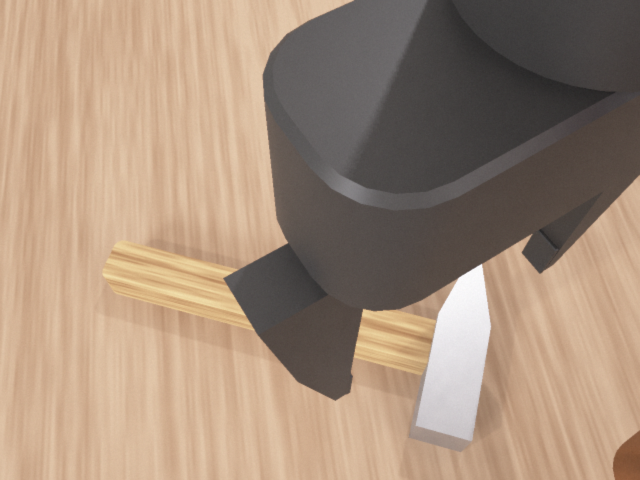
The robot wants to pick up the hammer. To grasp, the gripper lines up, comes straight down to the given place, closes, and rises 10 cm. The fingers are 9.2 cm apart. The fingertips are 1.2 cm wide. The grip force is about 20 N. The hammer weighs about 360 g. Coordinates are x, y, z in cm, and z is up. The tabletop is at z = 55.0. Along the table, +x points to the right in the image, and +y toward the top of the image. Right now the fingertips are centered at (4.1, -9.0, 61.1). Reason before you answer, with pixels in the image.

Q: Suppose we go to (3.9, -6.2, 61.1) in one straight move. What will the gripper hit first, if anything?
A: Path of the gripper's tip: (440, 318) to (429, 254)
Height above the table: 6.1 cm to 6.1 cm
Nothing is in the way.
Answer: Nothing
